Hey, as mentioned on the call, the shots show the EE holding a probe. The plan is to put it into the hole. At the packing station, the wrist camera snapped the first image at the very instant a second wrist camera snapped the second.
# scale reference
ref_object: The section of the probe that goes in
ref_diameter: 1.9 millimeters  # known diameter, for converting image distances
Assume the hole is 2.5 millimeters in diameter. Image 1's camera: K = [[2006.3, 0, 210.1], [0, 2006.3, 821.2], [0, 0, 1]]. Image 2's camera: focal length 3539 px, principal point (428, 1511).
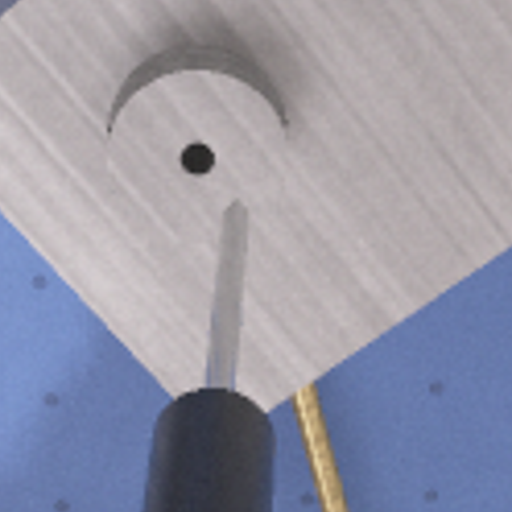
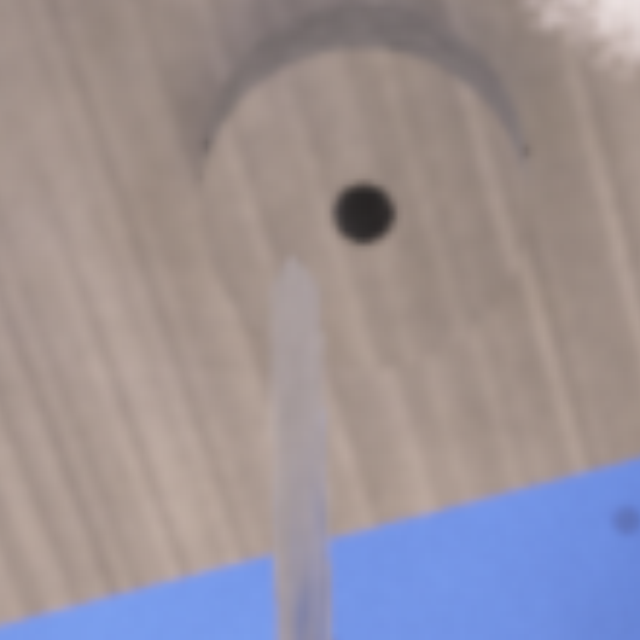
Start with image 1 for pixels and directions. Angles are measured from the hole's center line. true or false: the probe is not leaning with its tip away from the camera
false

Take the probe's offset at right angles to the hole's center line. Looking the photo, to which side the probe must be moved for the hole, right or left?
Left

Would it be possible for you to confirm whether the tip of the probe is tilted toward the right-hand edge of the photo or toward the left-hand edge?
It is tilted toward the right-hand edge.

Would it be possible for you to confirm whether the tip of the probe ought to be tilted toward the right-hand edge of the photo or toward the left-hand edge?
It ought to be tilted toward the left-hand edge.

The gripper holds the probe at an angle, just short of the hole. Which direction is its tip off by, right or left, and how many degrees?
Right, 3 degrees
